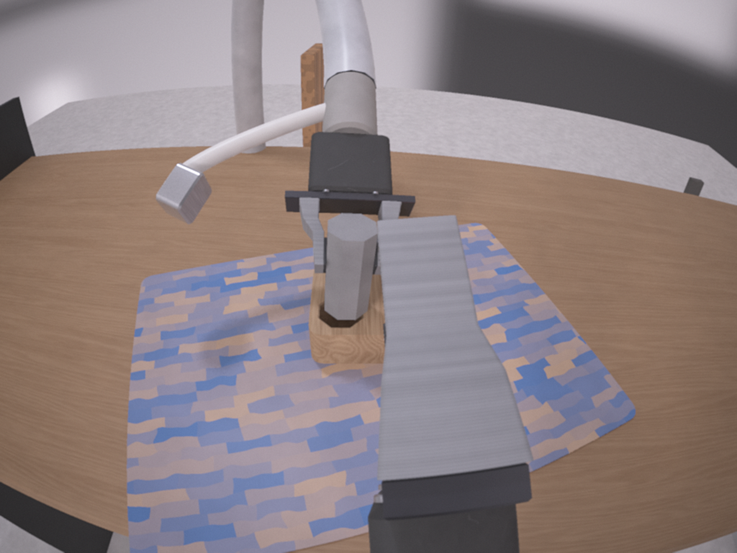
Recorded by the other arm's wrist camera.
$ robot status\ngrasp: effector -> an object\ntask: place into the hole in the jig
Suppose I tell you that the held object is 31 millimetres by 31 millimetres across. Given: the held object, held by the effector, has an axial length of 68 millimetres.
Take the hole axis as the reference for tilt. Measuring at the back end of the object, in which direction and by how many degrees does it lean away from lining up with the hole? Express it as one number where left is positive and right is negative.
-3°
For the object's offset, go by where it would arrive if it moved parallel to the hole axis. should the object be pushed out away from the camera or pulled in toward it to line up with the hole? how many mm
pulled in toward the camera, 3.0 mm
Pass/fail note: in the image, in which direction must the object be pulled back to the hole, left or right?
Left
